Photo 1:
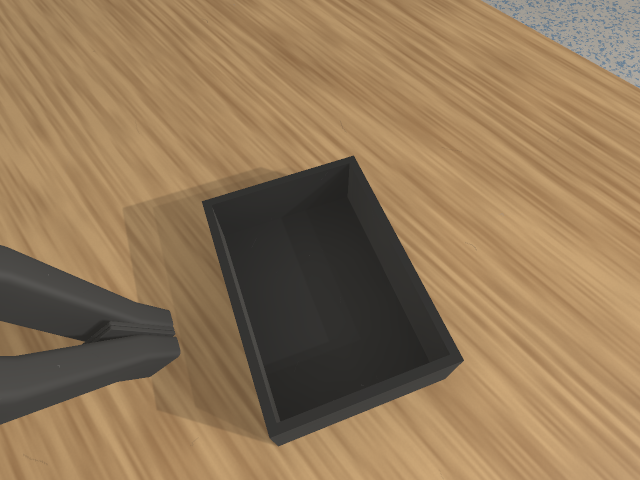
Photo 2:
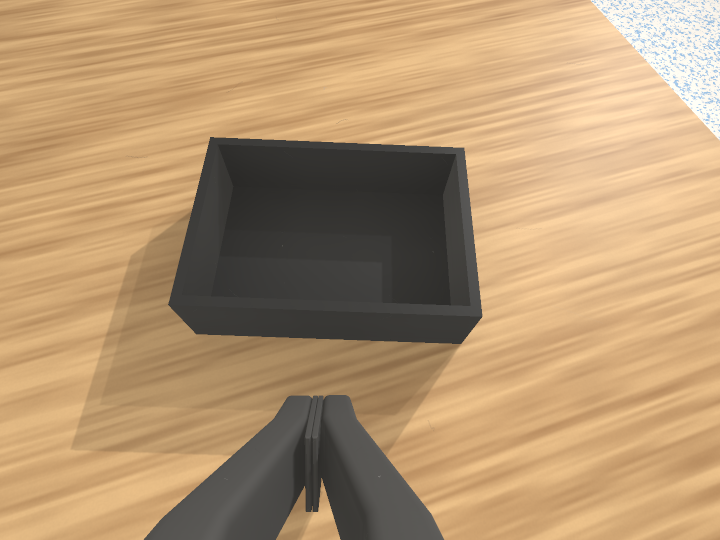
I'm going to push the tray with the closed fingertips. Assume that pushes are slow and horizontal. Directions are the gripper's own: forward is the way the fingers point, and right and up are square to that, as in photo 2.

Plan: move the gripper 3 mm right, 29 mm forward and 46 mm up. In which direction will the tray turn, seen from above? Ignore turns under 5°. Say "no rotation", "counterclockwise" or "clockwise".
no rotation
